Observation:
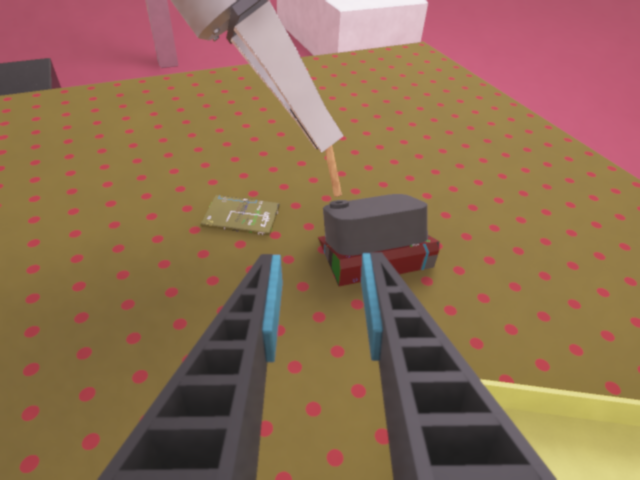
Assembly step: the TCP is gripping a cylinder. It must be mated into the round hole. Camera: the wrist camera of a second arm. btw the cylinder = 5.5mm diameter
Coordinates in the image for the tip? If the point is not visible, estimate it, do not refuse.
(338, 196)
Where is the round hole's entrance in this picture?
(339, 202)
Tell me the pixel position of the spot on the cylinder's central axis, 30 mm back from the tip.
(329, 154)
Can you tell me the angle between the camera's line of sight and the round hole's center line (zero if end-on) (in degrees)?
76°
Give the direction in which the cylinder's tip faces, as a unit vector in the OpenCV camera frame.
[0.20, 0.98, 0.05]
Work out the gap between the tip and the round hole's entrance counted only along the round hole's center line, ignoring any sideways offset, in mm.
5 mm
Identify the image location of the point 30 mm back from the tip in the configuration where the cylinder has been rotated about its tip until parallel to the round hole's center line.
(334, 153)
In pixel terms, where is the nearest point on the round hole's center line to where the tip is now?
(338, 195)
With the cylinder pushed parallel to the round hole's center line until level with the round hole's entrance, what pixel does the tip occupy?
(338, 202)
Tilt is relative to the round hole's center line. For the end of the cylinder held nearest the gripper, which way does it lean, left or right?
left
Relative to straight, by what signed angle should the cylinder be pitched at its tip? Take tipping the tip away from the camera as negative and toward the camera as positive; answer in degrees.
-15°
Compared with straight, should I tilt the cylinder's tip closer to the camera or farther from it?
Farther from the camera.
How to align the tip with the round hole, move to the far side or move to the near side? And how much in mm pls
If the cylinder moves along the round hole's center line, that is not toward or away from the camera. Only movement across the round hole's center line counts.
Unclear from this view: somewhere between 3 mm to the near side and 10 mm to the far side. A closer look or another angle would help.
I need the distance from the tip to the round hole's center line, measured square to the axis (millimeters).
1 mm
